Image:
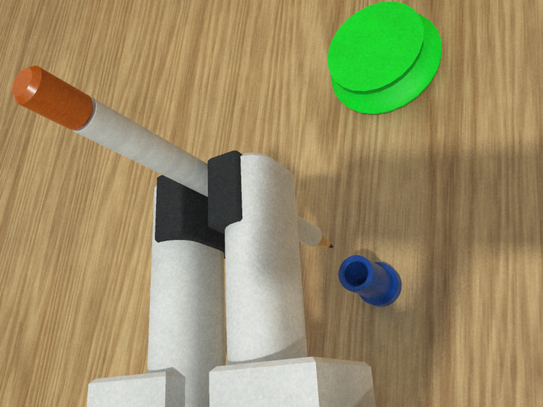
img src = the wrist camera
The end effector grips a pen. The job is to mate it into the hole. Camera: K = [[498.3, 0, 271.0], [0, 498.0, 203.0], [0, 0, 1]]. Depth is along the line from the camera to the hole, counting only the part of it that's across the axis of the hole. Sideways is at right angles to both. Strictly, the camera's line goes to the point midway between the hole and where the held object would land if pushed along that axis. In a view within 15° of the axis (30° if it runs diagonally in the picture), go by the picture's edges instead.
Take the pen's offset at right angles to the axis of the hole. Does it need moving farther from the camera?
No.
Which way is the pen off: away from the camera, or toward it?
away
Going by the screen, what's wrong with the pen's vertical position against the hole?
It's high
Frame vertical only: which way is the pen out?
Toward the top
